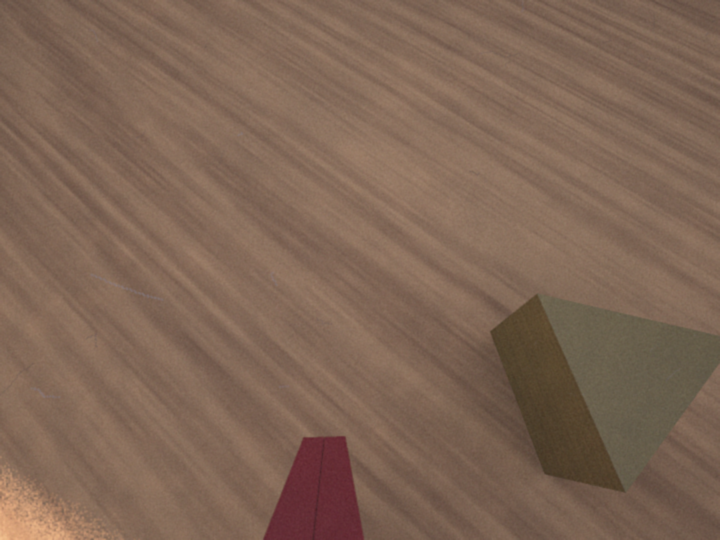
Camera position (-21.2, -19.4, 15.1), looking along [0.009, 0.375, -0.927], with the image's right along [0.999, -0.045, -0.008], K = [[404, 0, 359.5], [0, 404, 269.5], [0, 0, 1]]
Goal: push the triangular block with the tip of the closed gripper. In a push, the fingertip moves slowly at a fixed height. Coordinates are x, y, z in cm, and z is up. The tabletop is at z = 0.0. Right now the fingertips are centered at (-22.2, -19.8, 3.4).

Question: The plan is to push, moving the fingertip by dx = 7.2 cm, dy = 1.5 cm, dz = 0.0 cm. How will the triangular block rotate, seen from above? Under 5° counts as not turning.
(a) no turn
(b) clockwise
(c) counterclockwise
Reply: a

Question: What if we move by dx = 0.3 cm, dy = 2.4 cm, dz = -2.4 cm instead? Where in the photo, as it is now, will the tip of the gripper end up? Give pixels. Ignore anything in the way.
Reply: (338, 372)

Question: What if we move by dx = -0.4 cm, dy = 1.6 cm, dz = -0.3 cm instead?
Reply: (312, 391)

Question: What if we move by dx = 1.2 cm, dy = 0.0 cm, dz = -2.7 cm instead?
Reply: (370, 447)
